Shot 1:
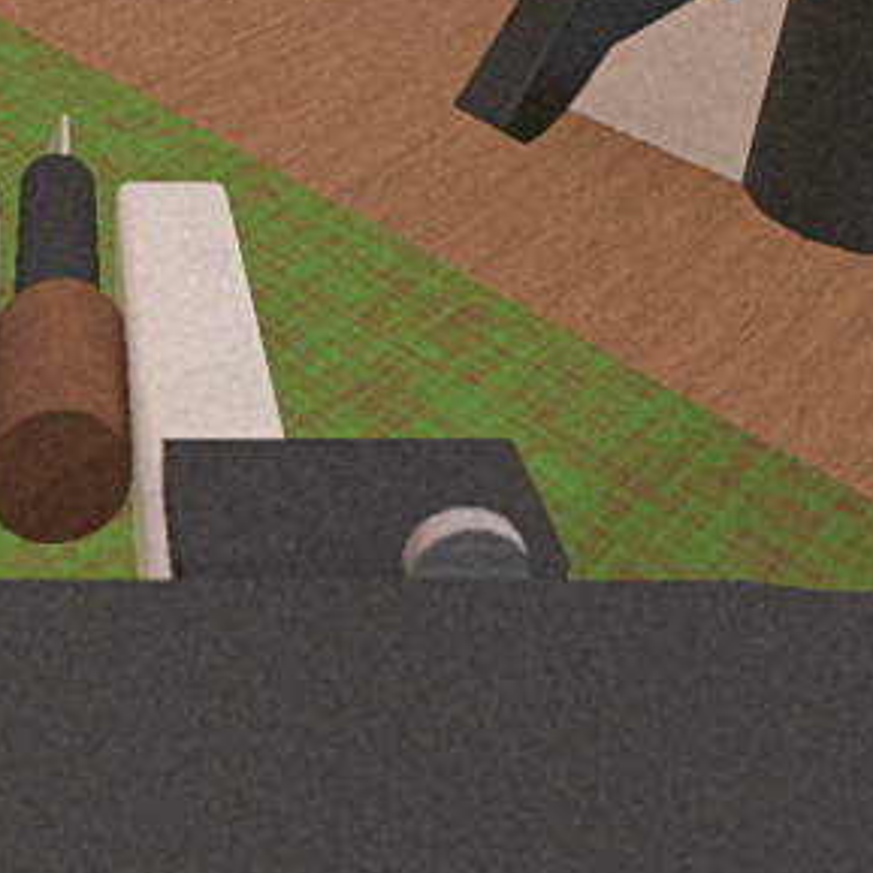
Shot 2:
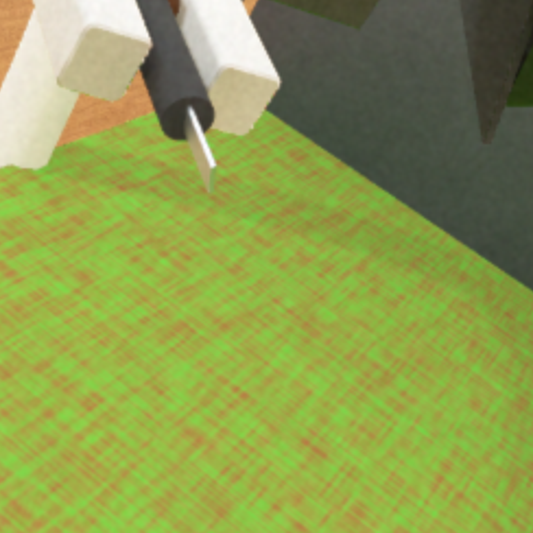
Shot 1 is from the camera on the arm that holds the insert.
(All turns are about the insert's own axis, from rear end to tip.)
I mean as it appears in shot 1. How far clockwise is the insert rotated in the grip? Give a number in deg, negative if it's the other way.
+24
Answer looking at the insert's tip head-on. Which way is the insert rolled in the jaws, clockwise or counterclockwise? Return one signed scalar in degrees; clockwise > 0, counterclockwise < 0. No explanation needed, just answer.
-24
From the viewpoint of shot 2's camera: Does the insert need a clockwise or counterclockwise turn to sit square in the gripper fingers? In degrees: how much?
24° clockwise
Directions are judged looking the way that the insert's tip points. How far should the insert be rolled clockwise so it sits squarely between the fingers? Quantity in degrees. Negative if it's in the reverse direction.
-24
